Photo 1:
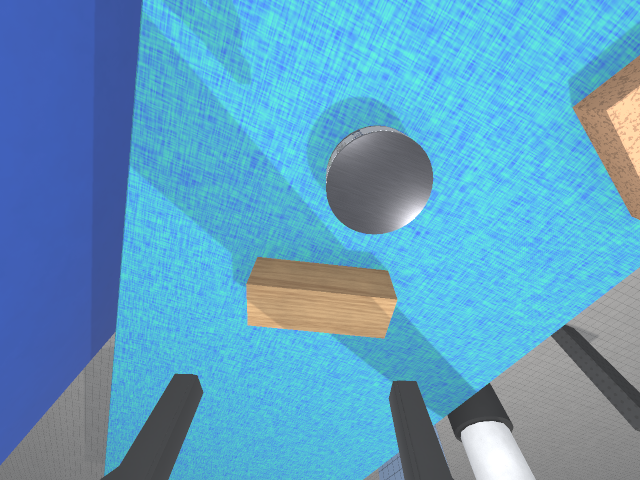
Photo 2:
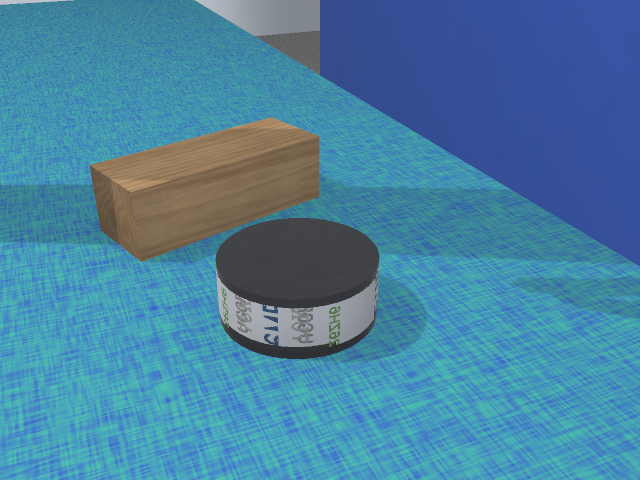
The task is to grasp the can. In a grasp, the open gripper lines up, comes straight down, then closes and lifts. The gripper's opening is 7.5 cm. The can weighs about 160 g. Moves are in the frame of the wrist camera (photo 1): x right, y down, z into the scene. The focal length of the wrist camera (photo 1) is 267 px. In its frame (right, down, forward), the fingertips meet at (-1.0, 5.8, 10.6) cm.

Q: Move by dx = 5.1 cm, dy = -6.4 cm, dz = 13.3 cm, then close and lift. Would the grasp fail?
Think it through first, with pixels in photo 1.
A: Open fingertips: (323, 232) and (408, 233)
Their height above the table: 3.3 cm
Way in: clear.
The fingers overlap it by 0.2 cm from their tips.
They only catch its edge, so the first finger pushes it aside.
Answer: Yes

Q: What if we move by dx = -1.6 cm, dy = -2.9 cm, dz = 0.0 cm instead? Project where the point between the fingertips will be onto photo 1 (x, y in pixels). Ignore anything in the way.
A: (254, 312)

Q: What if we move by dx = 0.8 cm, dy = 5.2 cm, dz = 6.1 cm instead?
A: (317, 416)
